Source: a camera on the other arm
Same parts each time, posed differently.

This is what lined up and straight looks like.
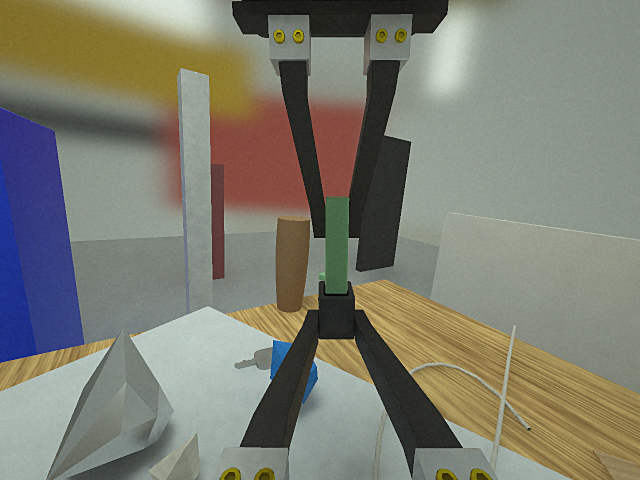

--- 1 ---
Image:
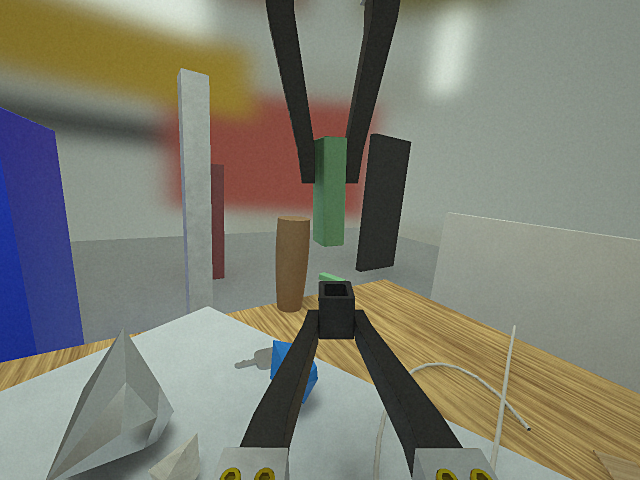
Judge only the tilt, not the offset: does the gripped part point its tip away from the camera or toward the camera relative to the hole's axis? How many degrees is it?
0°
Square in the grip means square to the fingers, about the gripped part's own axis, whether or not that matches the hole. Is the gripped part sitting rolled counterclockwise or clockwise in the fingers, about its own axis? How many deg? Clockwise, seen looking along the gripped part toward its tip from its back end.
Counterclockwise, 16°
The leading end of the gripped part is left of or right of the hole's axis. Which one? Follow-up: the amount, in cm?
Left, 0.44 cm
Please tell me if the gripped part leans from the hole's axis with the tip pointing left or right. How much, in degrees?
Left, 1°
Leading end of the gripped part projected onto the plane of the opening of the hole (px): [327, 292]

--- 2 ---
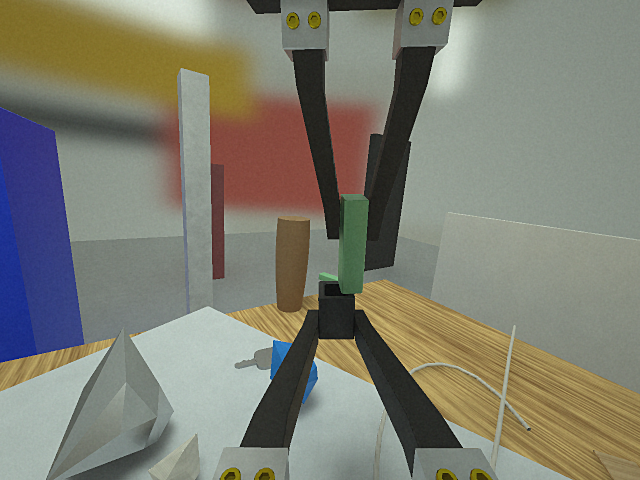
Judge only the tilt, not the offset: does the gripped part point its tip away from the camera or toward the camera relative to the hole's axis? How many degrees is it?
Away, 8°
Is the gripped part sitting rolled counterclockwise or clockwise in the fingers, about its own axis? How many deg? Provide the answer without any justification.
Counterclockwise, 9°
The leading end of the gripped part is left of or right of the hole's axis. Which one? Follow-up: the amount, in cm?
Right, 0.78 cm
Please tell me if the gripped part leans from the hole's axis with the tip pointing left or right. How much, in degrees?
Left, 1°
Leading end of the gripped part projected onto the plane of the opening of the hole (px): [349, 288]

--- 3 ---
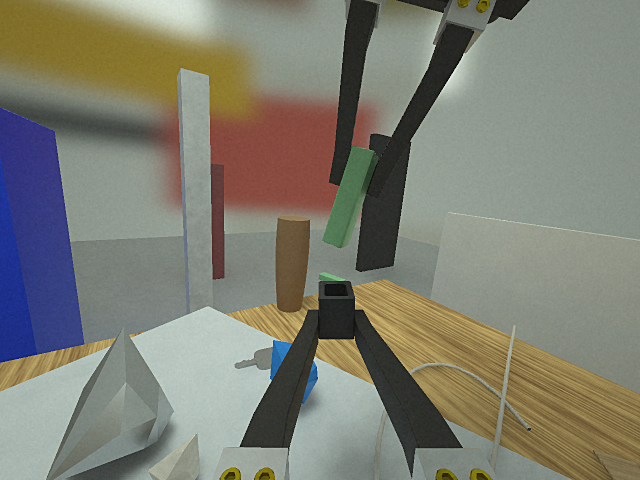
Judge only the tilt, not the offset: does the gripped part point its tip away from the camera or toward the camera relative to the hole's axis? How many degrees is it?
Toward, 2°
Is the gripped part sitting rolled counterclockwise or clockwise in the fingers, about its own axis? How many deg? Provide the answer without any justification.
Clockwise, 15°
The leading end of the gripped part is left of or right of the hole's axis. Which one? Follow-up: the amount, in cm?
Left, 0.04 cm
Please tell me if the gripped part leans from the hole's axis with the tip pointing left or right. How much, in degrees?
Left, 18°
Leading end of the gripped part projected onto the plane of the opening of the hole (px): [334, 286]

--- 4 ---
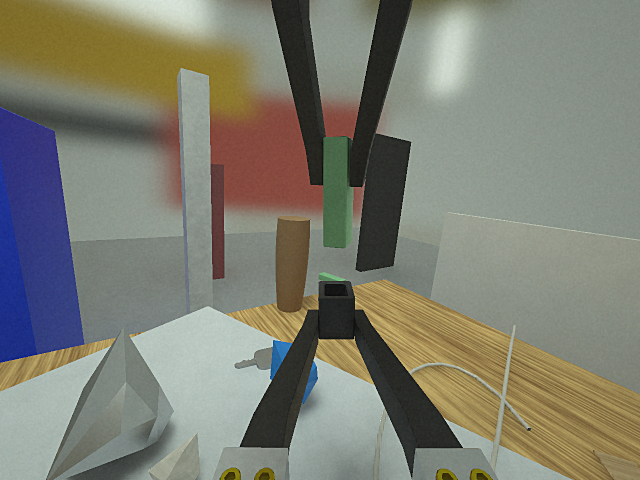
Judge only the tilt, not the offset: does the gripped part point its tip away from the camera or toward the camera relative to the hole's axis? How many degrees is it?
0°
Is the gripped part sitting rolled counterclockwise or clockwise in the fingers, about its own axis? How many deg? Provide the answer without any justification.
Clockwise, 5°
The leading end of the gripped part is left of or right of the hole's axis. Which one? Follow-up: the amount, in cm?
Right, 0.10 cm
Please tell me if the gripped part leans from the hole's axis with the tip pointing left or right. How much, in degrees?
0°
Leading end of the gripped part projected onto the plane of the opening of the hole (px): [337, 293]

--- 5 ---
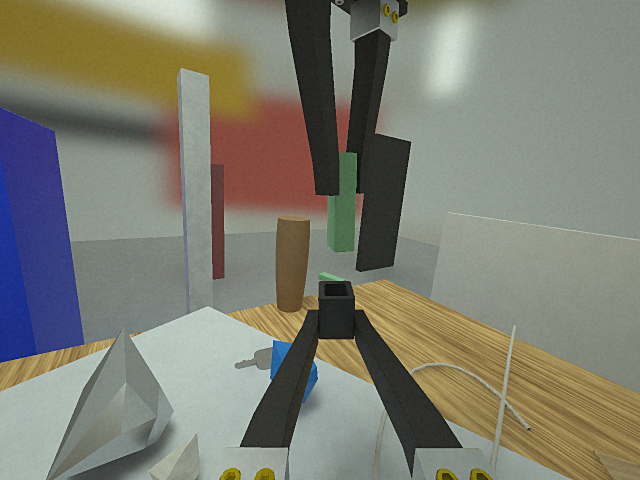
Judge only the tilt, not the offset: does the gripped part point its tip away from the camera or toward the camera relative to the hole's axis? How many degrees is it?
0°
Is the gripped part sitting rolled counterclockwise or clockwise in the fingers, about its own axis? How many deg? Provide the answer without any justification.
Clockwise, 31°
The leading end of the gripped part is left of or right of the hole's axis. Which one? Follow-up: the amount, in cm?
Right, 0.22 cm
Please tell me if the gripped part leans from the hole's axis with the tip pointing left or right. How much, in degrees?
0°
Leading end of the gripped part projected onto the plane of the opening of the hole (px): [339, 284]

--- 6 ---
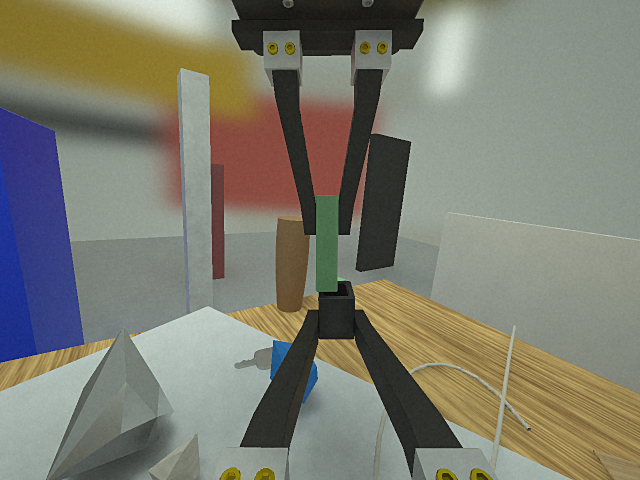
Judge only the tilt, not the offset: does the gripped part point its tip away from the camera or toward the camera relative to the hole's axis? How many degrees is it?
Toward, 6°
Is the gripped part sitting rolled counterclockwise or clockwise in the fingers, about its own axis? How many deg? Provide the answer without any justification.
0°
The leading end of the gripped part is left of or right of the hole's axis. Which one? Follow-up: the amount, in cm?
Left, 0.52 cm
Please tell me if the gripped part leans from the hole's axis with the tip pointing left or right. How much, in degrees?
0°
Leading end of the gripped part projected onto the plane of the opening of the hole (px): [326, 289]

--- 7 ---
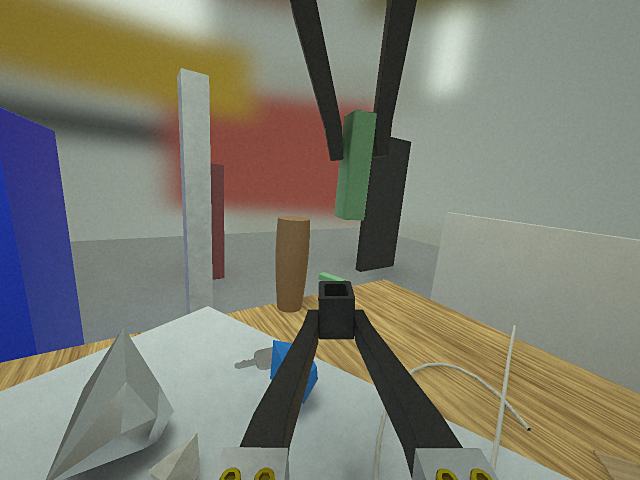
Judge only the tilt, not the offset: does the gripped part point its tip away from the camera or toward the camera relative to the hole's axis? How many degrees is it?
Toward, 1°
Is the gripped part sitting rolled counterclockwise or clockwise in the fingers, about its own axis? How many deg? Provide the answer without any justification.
Counterclockwise, 15°
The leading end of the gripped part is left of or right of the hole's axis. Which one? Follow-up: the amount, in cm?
Right, 0.62 cm
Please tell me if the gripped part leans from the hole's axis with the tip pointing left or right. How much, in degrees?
Left, 5°
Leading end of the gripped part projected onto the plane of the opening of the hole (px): [346, 288]
